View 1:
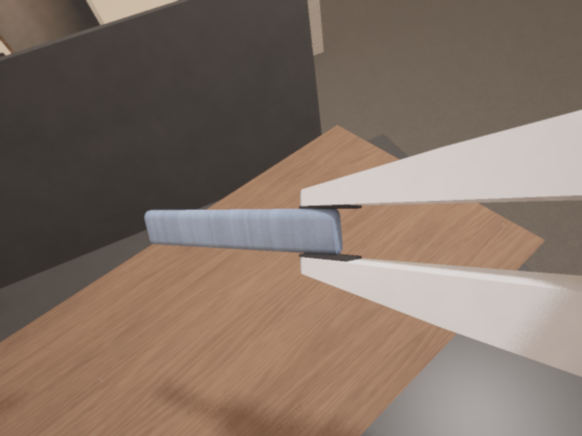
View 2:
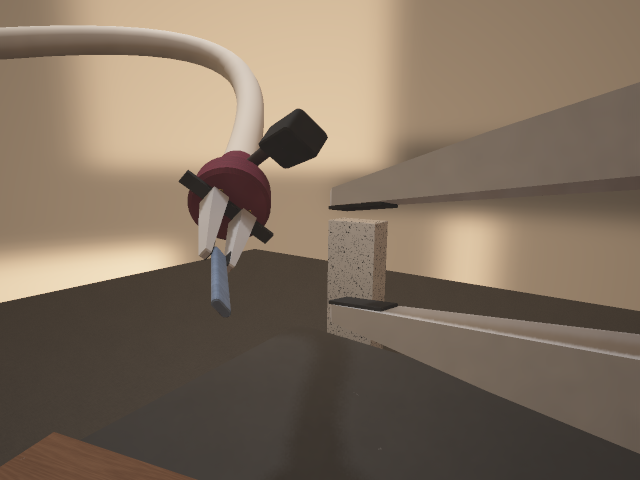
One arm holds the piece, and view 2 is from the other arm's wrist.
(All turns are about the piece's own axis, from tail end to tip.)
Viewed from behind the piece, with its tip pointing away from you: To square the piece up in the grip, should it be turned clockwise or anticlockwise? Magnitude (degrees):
Clockwise, 16°
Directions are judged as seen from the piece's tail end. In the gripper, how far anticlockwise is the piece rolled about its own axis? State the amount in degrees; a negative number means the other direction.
16
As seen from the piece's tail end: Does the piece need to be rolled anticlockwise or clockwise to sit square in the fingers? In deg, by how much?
Clockwise, 16°
